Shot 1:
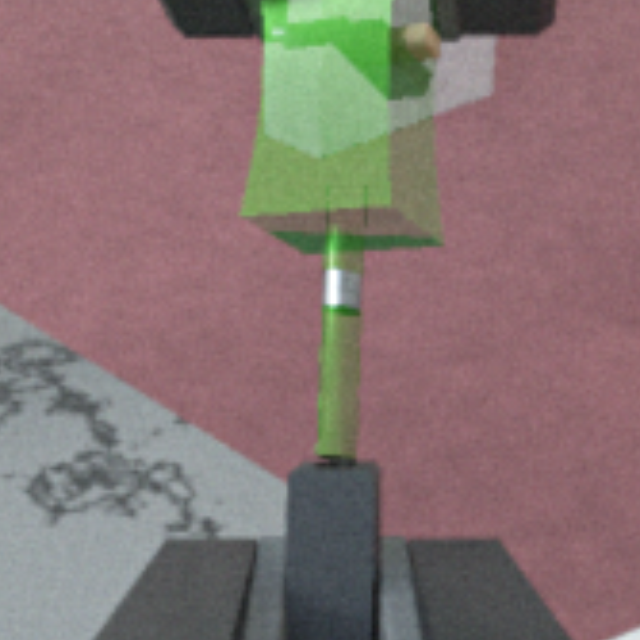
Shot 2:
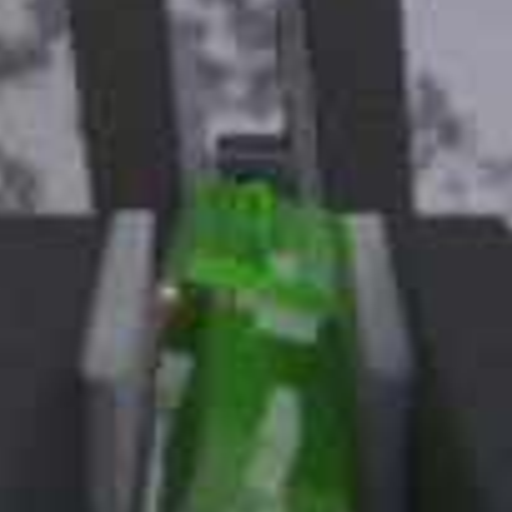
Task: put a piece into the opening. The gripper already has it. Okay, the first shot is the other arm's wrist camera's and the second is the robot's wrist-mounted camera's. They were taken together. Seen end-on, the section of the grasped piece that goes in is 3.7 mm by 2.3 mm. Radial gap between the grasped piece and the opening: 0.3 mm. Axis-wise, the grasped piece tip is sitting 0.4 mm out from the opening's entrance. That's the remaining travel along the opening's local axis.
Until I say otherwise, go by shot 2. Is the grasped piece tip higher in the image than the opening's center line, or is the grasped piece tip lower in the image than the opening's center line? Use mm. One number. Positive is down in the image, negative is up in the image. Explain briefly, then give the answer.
Leading end at (250, 203), opening at (251, 203)
Gap along the axis ≈ 0.4 mm
Pushed straight in, it lands at (250, 202)
Its miss has a component of 1.0 px up in the image
Scale that way ≈ 14.51 px/mm
Offset = 1.0 / 14.51 = 0.1 mm
Final answer: -0.1

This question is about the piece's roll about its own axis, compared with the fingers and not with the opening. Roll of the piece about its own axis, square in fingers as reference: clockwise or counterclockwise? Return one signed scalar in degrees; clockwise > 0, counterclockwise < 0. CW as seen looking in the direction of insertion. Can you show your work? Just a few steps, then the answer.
Across its leading end, its midline runs from (235, 198) to (266, 208)
Square in the fingers, that would run from (234, 203) to (267, 203)
So it's rolled about 17° clockwise
Final answer: 17

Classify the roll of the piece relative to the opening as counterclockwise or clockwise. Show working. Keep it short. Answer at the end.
Across its leading end, its midline runs from (235, 198) to (266, 208)
Matched to the opening, that would run from (234, 203) to (267, 203)
So it's rolled about 17° clockwise
Final answer: clockwise

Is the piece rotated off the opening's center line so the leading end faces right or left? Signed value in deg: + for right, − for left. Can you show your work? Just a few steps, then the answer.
Leading end at (250, 203)
30 mm back along its center line: (248, 364)
If it were straight, that would be at (250, 254)
The difference has a component of 2.4 px left
At about 18.87 px/mm, that's 2.4 / 18.87 = 0.1 mm
Its rear end leans asin(0.1 / 30) = 0° that way
Final answer: 0

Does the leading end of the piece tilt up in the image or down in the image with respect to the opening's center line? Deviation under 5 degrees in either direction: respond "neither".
up

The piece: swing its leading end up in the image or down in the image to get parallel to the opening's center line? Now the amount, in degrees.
12 degrees down
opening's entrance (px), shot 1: (336, 465)
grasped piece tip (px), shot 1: (336, 458)
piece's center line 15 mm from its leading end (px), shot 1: (345, 225)
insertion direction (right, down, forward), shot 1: [-0.02, 1.00, 0.07]
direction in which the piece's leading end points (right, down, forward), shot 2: [-0.02, -0.24, 0.97]
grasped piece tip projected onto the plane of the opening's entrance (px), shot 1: (336, 465)
